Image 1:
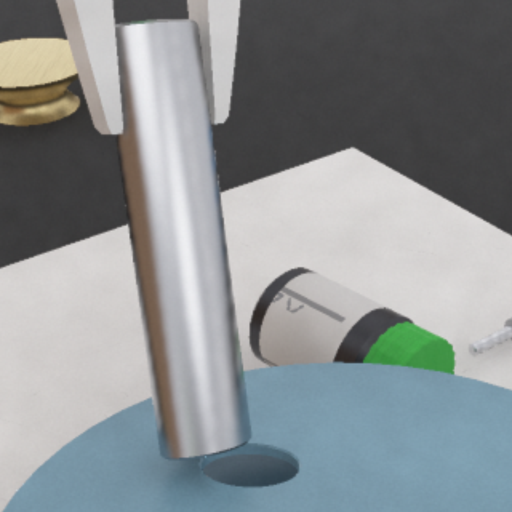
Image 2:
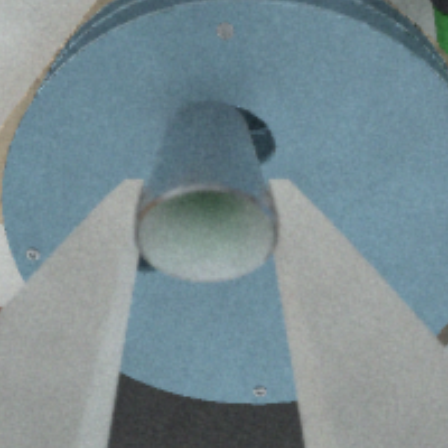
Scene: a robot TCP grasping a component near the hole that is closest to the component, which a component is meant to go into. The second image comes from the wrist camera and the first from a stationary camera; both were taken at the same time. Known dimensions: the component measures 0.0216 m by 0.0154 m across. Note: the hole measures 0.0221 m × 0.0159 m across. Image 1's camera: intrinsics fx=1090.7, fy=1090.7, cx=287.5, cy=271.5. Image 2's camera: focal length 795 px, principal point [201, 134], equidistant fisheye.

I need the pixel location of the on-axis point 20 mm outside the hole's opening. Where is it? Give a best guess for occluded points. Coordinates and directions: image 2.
[234, 177]
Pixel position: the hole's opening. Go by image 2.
[237, 136]
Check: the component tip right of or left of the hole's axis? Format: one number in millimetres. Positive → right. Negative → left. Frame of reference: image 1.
-9.5
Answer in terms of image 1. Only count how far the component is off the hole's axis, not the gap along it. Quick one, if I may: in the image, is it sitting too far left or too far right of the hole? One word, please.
left
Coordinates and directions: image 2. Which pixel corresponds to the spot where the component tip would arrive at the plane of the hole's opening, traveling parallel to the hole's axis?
[207, 120]
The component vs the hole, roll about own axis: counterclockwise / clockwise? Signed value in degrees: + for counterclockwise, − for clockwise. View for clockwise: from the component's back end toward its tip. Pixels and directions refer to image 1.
39
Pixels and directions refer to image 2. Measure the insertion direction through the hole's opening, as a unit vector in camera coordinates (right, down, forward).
[0.08, -0.50, 0.86]
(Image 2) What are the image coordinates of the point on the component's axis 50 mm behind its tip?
[206, 171]
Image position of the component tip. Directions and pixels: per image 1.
[207, 447]
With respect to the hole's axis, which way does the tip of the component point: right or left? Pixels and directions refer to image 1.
right
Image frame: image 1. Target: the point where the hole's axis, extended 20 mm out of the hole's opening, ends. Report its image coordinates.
[248, 387]
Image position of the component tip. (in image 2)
[206, 128]
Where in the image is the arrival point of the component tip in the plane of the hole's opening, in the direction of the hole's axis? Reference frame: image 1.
[207, 465]
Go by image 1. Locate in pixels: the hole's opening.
[250, 464]
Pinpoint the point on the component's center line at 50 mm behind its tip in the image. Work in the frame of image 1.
[176, 224]
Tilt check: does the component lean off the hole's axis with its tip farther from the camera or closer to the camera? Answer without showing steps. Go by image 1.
closer
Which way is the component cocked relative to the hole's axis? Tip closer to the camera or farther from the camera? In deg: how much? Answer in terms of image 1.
closer, 19°
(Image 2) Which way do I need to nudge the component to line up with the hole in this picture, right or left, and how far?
Right, 8.6 mm
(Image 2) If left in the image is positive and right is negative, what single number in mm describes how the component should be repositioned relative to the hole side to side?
-8.6 mm
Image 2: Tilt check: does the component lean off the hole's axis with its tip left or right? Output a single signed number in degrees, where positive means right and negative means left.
-2
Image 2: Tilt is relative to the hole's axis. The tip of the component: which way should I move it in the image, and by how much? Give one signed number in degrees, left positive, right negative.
-2°
